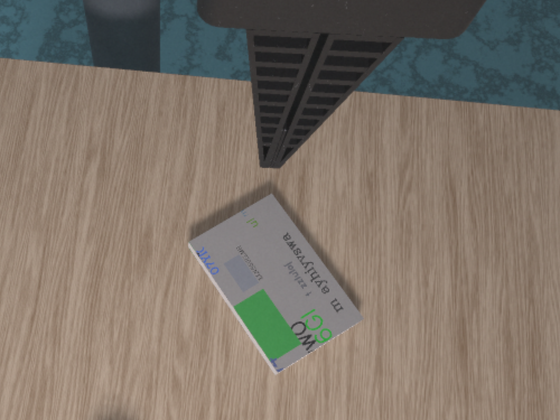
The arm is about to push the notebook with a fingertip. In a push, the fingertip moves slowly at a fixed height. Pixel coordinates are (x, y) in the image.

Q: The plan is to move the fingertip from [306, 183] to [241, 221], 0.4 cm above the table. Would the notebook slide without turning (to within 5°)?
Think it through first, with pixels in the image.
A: In the image, it goes mostly left.
The center of mass is at [273, 281].
The push's line passes above the center of mass.
Pushing left, above the center of mass, turns it counterclockwise.
Answer: No
